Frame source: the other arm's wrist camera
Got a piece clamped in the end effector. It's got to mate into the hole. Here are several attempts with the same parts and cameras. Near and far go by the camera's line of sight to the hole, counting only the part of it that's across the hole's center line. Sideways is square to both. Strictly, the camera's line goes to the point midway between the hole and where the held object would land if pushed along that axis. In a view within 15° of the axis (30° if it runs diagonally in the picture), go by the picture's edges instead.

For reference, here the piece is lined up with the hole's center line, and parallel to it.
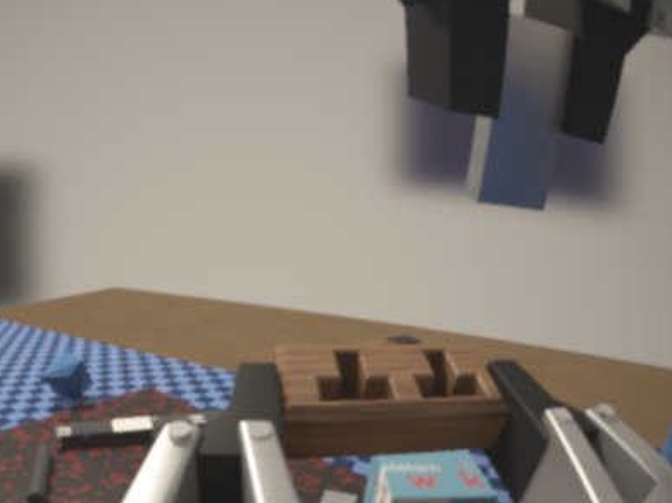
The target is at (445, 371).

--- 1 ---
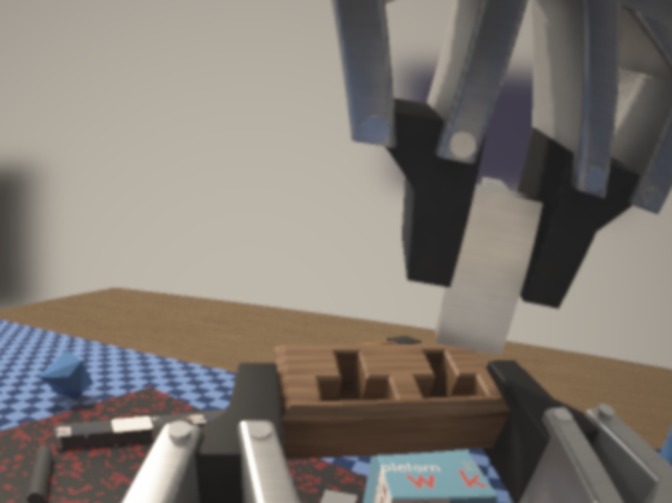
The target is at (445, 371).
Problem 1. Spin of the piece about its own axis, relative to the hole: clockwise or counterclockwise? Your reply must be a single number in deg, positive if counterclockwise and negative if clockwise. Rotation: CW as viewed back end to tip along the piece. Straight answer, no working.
-19
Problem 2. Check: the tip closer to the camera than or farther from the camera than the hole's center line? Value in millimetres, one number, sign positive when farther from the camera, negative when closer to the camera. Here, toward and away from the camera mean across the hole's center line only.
1.7
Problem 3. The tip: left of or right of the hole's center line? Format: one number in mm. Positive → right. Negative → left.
1.9
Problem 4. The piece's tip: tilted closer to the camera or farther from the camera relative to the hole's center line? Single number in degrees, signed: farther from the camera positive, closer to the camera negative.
-2
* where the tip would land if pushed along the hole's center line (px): (453, 370)

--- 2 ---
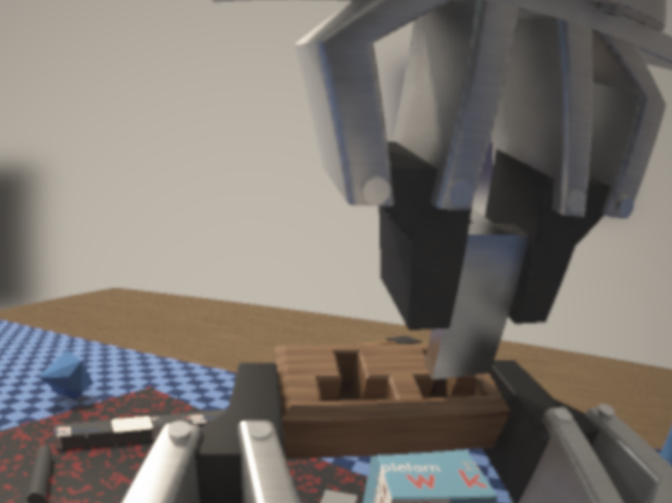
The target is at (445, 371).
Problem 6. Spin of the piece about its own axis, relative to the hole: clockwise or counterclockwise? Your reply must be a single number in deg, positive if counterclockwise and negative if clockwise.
2
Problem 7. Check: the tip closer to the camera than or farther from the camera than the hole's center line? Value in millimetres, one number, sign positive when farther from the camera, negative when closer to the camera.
0.3
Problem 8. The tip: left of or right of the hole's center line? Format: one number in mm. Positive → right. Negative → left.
-0.2
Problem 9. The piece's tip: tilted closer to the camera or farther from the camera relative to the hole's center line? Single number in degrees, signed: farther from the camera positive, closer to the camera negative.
2
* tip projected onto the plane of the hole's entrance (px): (445, 370)

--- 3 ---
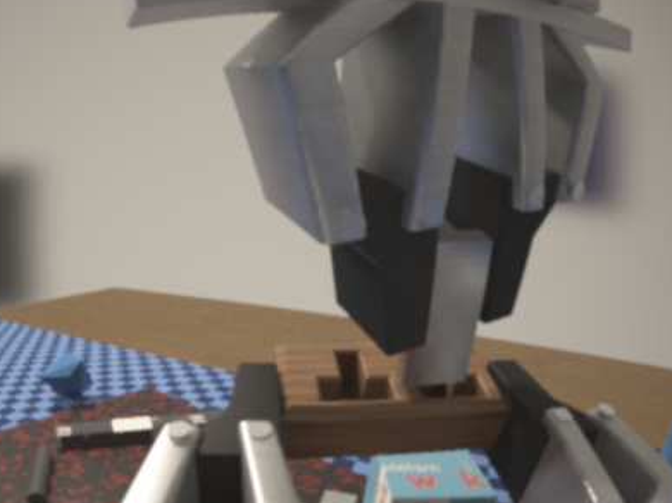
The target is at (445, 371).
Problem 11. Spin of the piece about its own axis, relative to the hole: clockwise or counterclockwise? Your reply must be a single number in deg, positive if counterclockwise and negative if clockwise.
-1
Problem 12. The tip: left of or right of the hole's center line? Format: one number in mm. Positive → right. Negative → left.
-5.8
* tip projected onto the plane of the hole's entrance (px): (422, 371)

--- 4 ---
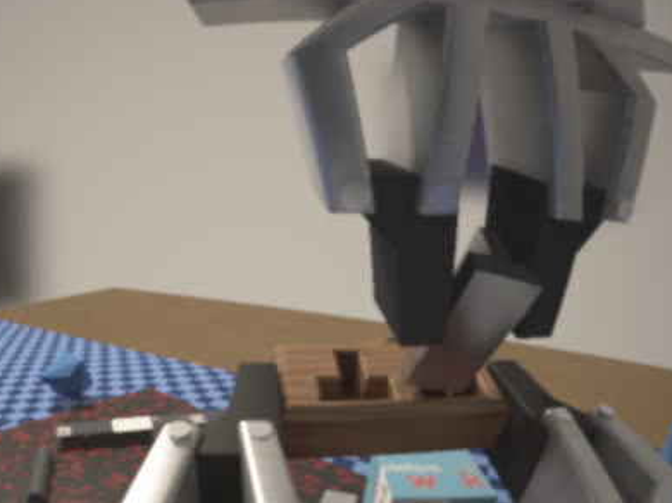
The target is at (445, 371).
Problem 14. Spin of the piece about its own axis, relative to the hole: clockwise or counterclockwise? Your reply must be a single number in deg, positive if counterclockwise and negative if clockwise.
-4
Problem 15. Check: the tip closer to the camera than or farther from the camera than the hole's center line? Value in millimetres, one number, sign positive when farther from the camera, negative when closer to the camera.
-3.3
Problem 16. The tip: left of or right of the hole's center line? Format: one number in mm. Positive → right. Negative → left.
-5.1
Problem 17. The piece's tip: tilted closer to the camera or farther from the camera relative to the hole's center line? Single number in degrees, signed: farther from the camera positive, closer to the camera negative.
8
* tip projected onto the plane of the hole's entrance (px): (424, 373)

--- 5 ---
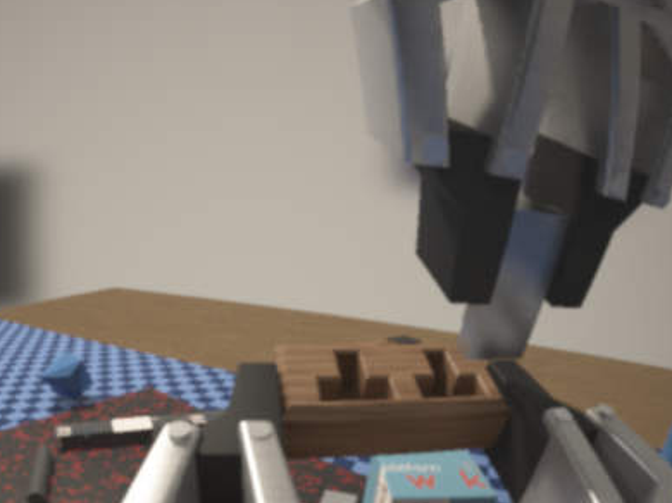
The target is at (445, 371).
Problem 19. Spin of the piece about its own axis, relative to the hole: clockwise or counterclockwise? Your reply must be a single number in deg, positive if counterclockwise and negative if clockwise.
0
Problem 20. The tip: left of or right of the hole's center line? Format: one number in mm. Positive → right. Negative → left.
6.0
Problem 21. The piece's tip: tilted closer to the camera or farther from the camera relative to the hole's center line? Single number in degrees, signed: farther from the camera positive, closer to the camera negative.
0
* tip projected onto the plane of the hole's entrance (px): (468, 374)

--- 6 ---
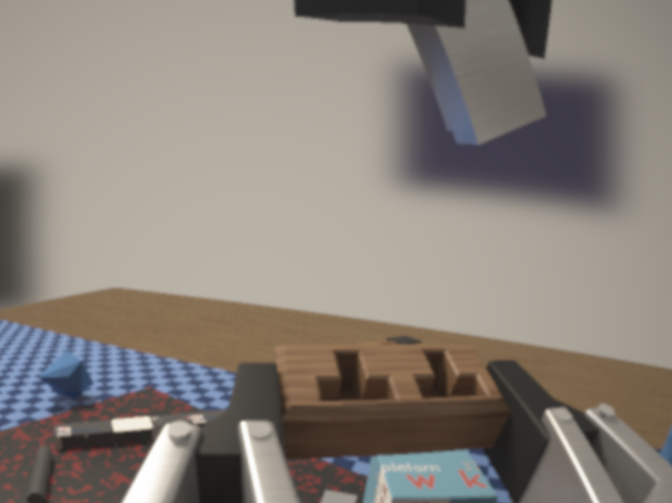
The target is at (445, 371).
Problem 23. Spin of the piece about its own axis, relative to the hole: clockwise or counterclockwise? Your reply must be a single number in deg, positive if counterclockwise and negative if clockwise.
13
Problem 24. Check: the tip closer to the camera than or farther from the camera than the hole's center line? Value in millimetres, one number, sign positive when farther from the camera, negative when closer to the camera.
-14.9
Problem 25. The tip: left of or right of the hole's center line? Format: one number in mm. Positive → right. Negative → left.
-4.0
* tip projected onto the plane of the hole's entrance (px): (418, 402)
